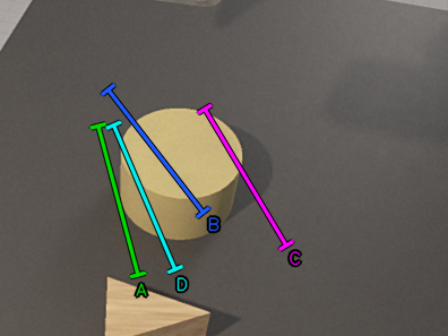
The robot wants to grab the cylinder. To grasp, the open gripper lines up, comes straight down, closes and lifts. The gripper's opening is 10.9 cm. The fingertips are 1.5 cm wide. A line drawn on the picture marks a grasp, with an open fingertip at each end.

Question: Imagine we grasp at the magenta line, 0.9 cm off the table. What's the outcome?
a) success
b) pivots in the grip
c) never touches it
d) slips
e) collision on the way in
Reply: d
